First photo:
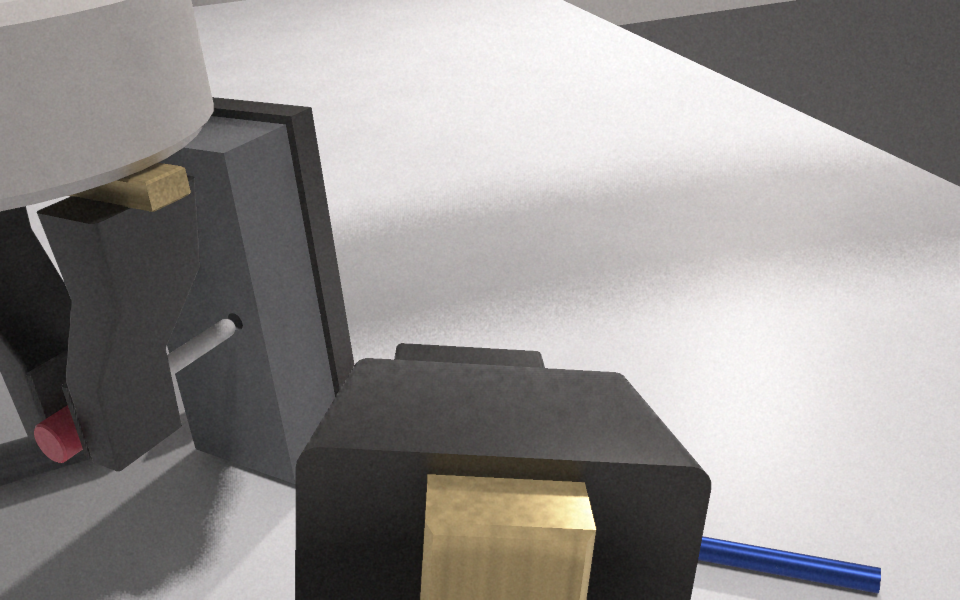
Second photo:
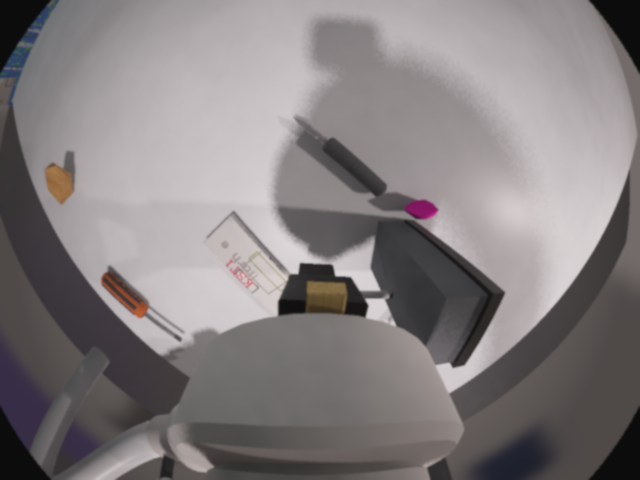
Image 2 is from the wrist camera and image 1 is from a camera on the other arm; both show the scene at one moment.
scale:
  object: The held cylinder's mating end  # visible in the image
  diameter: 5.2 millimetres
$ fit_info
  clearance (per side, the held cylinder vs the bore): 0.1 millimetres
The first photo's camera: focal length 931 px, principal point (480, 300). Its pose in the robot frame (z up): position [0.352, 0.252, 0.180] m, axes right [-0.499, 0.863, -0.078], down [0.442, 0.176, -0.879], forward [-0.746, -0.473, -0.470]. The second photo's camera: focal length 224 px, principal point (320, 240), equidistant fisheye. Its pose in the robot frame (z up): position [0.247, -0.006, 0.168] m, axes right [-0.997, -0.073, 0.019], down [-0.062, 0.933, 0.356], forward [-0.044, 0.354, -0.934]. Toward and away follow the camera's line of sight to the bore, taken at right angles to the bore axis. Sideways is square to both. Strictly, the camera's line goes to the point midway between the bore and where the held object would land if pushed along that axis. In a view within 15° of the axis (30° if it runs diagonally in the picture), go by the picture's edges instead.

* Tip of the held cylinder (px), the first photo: (232, 324)
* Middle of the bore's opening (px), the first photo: (235, 321)
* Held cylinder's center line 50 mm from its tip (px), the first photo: (87, 419)
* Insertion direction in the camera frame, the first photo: [0.50, -0.44, 0.75]
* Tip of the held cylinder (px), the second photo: (389, 294)
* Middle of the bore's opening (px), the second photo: (391, 294)
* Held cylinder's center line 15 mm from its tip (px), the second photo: (366, 294)
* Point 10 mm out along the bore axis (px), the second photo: (376, 294)
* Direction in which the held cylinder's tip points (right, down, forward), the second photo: [1.00, 0.06, 0.05]
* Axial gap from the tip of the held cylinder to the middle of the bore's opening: 1.3 mm
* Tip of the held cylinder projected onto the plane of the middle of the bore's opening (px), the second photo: (391, 294)
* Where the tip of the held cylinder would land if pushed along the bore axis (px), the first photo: (235, 321)
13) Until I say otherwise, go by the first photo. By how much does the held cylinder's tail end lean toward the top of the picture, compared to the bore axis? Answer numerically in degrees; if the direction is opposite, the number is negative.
0.2
